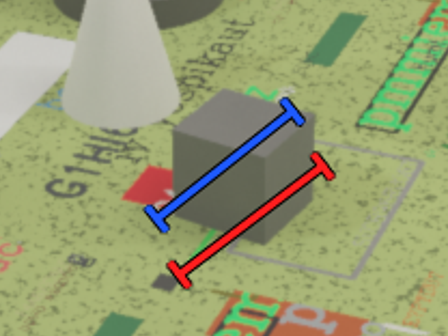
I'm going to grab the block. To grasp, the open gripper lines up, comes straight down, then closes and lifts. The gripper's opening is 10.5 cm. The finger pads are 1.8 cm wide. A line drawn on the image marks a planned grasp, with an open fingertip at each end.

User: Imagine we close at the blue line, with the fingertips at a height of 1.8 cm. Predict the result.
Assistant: It's held firmly, and lifts cleanly.
